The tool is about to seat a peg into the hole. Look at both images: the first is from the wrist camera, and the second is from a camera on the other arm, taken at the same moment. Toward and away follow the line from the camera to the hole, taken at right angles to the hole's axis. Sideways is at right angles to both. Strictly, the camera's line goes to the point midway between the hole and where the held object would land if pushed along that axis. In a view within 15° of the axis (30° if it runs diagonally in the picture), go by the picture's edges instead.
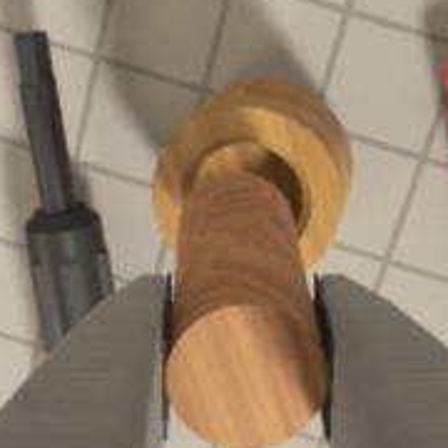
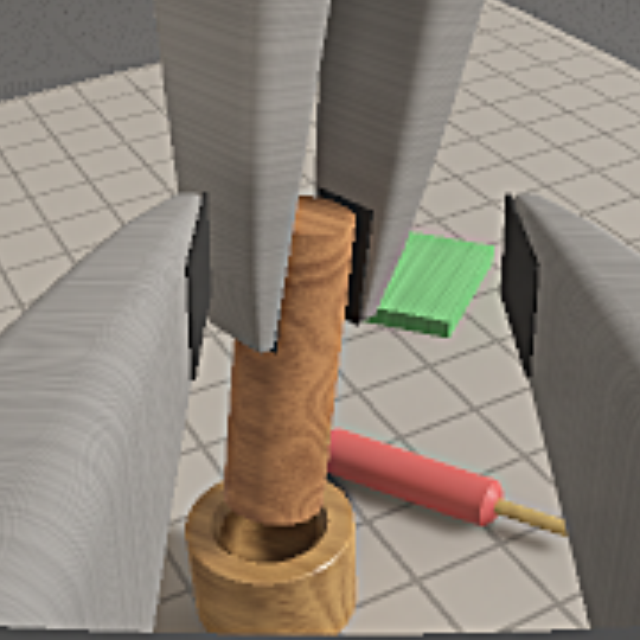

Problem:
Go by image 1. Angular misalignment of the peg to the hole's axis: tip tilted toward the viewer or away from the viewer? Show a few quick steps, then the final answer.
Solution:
Tip at [236, 228]
50 mm back along its center line: [243, 334]
If it were straight, that would be at [174, 338]
The difference has a component of 33.8 px toward the viewer
At about 6.03 px/mm, that's 33.8 / 6.03 = 5.6 mm
Its rear end leans asin(5.6 / 50) = 6° that way, so its tip points away from the viewer
Answer: away
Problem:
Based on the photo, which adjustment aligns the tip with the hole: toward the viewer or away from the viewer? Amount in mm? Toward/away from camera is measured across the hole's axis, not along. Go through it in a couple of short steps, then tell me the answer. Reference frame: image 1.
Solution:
Image 1: tip at [236, 228], hole at [245, 201]
Image 2: tip at [273, 496], hole at [269, 522]
Let g be the gap along the axis, d the offset away from image 1's camera, and s the offset to the right in image 1
s ≈ 1.0 mm
In image 1 it looks 5.2 mm out along the axis: 0.35 g + 0.94 d - 0.01 s = 5.2
In image 2 it looks 5.5 mm out along the axis: 0.73 g - 0.67 d + 0.11 s = 5.5
Solving: g = 9.3 mm, d = 2.1 mm
Answer: 2.1 mm toward
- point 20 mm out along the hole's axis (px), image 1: [225, 235]
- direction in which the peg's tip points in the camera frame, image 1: [0.00, -0.39, 0.92]
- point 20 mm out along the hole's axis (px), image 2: [262, 453]
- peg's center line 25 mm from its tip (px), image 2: [282, 395]
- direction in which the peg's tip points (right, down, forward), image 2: [-0.09, 0.92, 0.37]
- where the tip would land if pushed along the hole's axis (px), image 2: [275, 527]
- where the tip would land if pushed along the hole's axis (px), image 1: [244, 212]
